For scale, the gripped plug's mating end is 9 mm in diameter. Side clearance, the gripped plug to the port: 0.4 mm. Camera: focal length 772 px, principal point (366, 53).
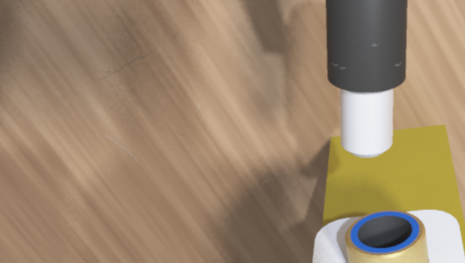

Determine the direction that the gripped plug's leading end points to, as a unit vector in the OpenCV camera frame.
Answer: [0.00, 0.92, 0.38]
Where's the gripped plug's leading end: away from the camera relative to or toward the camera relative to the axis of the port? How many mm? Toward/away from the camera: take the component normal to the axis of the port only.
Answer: 5.0 mm away
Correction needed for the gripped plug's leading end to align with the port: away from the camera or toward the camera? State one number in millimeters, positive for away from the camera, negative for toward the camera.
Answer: -5.0
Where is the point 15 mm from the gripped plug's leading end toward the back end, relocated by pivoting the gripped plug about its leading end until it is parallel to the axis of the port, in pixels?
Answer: (355, 70)
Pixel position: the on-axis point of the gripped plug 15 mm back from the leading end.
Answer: (366, 70)
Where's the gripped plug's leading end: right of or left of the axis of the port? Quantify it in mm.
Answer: 1.2 mm left
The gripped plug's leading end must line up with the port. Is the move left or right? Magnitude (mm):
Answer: 1.2 mm right
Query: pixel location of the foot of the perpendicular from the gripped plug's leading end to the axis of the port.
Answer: (375, 161)
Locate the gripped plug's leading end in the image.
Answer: (366, 148)
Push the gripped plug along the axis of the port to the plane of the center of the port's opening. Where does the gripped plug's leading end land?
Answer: (376, 216)
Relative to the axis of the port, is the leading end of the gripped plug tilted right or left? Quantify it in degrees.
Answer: 7.1° left
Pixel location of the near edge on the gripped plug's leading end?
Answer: (367, 157)
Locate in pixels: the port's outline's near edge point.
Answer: (387, 248)
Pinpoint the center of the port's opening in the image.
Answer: (384, 231)
